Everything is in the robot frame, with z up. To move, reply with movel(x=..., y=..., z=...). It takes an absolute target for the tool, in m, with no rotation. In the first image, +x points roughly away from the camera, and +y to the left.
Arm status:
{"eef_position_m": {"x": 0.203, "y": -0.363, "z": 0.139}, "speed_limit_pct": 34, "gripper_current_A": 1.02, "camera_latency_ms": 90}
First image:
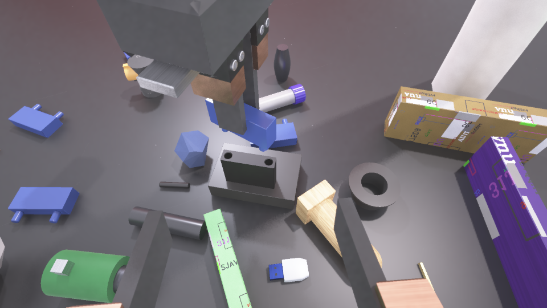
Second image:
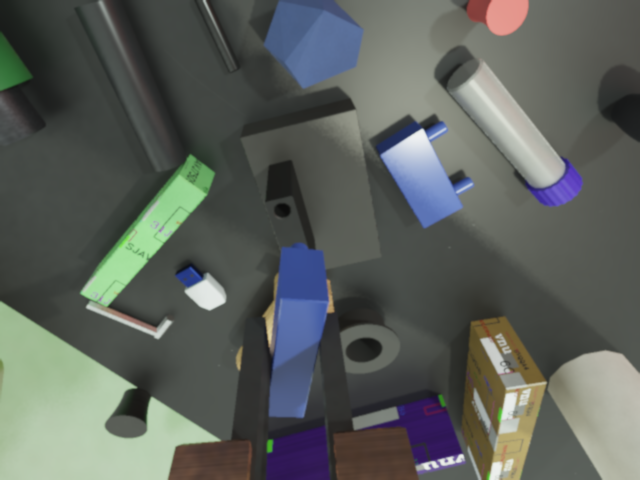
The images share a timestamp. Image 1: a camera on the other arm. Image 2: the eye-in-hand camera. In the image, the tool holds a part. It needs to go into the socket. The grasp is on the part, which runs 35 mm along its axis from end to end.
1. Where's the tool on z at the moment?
0.139
